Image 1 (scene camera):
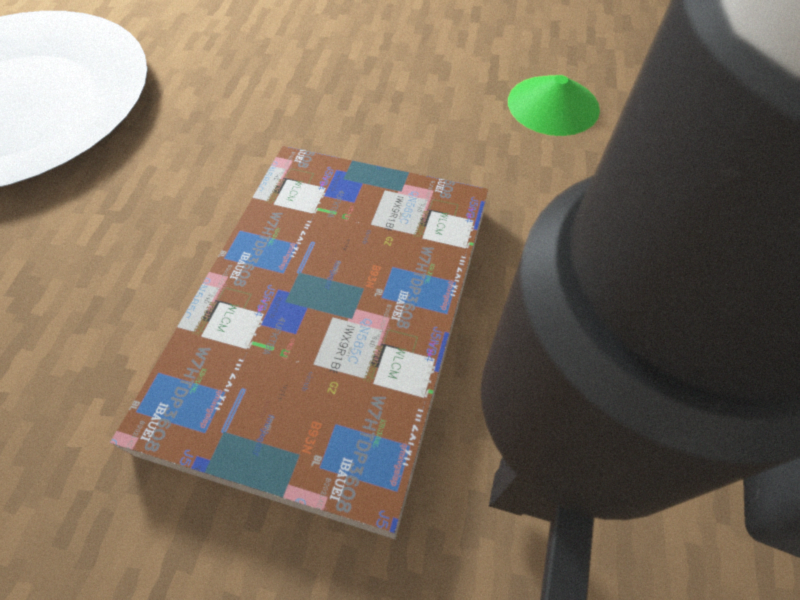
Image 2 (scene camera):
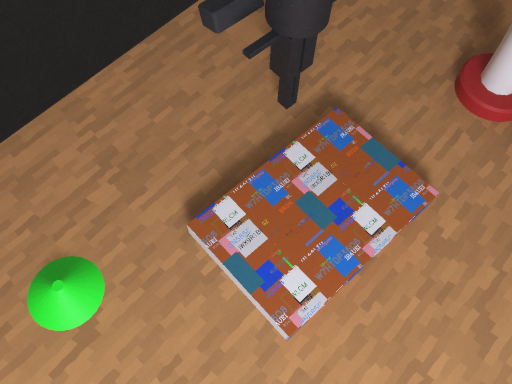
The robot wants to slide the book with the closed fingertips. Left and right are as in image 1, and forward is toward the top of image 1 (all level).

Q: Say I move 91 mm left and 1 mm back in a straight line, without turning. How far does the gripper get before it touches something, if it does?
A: About 42 mm
